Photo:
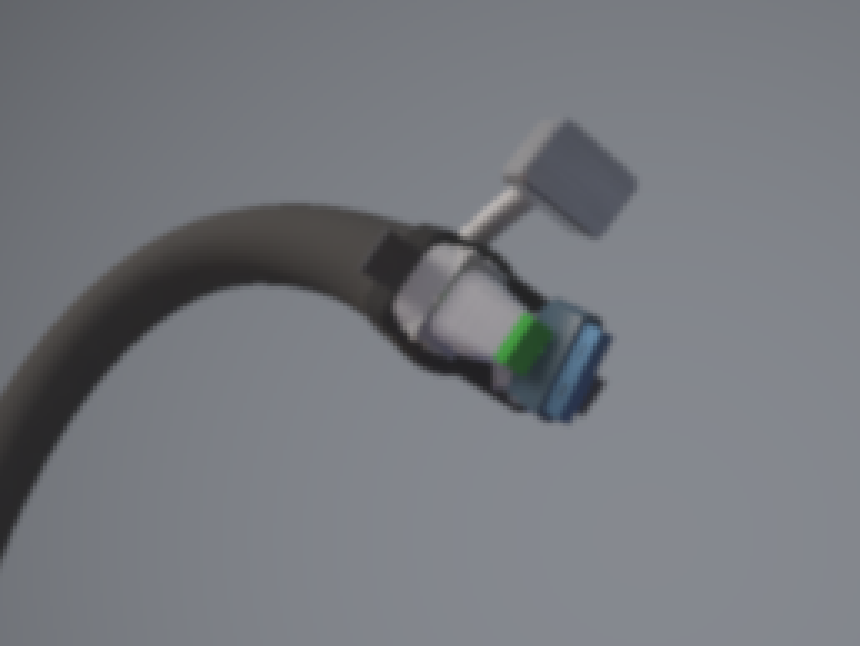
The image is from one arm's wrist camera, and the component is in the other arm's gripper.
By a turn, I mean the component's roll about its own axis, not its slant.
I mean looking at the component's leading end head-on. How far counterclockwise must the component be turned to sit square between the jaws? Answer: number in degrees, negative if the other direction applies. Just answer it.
-10
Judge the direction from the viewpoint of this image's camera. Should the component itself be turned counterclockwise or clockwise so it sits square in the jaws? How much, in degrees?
10° clockwise
